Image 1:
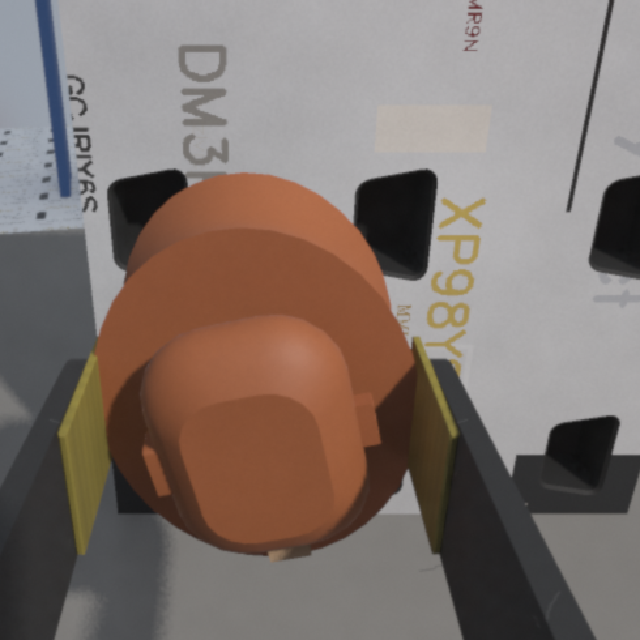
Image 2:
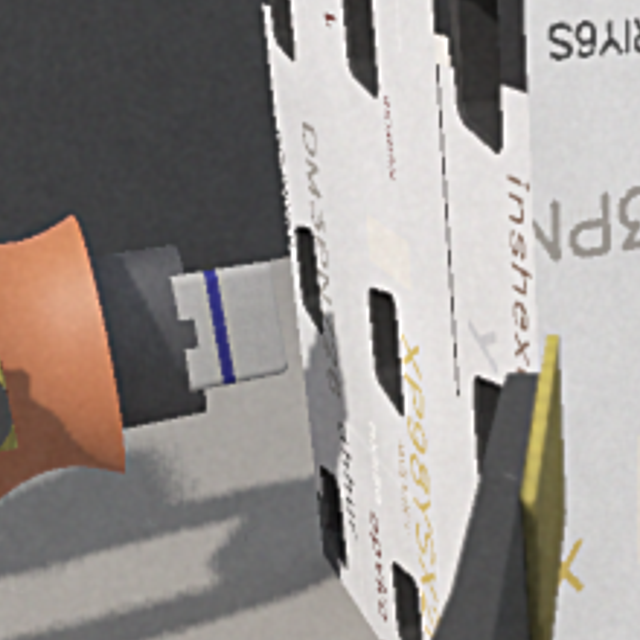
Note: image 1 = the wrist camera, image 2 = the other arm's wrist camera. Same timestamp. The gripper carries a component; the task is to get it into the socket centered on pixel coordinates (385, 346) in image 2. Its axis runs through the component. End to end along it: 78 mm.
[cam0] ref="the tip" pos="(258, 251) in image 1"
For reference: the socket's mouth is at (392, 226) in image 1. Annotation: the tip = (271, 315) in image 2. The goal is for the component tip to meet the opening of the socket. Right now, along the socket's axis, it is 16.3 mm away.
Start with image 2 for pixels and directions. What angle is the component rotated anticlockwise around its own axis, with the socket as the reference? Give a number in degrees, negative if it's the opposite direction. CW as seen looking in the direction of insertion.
13

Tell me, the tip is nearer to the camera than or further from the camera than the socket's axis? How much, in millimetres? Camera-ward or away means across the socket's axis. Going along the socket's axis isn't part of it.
further, 30.6 mm

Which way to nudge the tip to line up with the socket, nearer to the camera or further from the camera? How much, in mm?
nearer, 30.6 mm
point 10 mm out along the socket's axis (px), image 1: (399, 241)
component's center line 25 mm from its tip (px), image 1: (258, 299)
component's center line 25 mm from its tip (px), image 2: (159, 335)
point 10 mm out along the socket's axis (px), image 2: (341, 355)
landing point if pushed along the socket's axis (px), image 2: (339, 303)
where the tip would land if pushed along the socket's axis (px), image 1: (258, 226)
